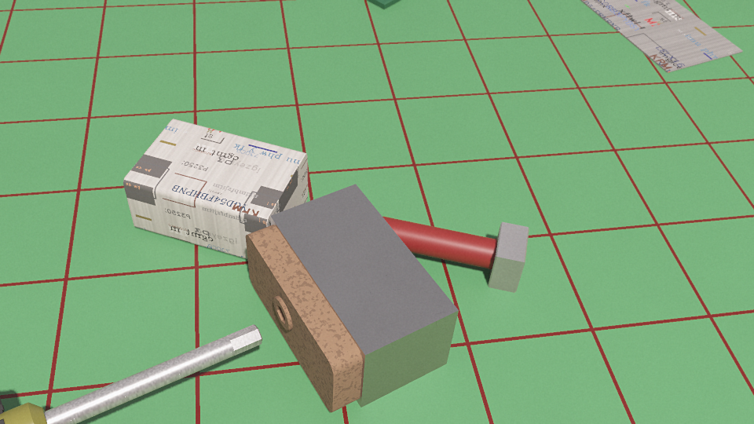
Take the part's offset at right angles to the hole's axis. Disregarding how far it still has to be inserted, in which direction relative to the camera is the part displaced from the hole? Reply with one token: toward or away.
toward
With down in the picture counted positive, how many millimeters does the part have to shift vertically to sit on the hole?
-3.0 mm
